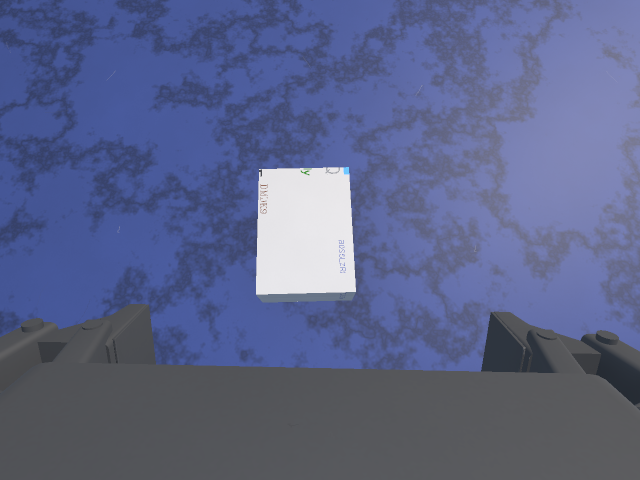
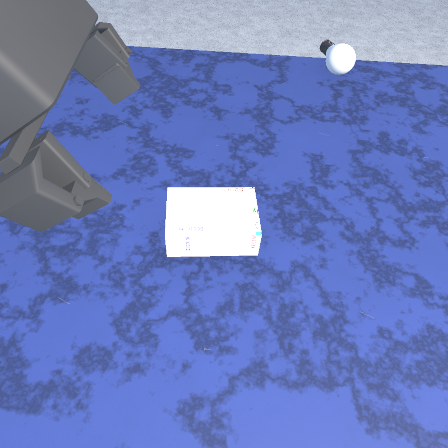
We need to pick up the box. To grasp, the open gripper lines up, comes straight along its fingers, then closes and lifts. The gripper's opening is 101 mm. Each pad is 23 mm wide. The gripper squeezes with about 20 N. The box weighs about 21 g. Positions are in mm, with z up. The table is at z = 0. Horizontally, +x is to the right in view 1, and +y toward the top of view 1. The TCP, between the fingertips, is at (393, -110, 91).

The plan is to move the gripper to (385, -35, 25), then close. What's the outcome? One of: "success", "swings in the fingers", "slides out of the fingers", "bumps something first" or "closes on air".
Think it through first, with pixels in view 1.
Open fingertips: (209, 202) and (399, 205)
Their height above the table: 25 mm
Way in: clear.
The fingers overlap it by 8 mm from their tips.
Width at the pads: 49 mm
Once gripped, the pads press on it head-on.
Weight: about 21 g
Center of mass: (305, 235)
The pads can hold that.
Answer: success
